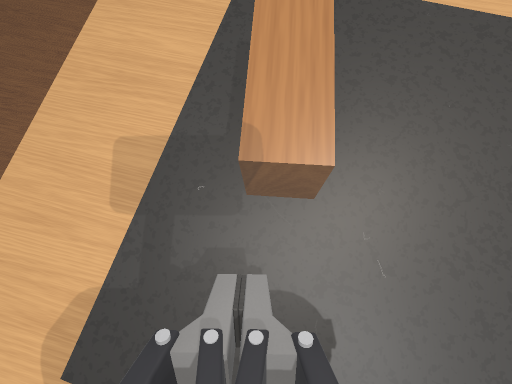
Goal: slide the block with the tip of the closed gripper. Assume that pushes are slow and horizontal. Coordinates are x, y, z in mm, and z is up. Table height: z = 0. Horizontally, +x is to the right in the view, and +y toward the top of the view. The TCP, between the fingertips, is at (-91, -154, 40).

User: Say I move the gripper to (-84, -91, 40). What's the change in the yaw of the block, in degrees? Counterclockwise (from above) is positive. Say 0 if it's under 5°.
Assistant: 0

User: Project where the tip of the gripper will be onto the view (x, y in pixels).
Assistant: (258, 158)

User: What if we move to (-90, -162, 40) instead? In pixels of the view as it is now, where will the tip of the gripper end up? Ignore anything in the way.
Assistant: (246, 313)

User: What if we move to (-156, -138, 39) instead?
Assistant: (101, 256)
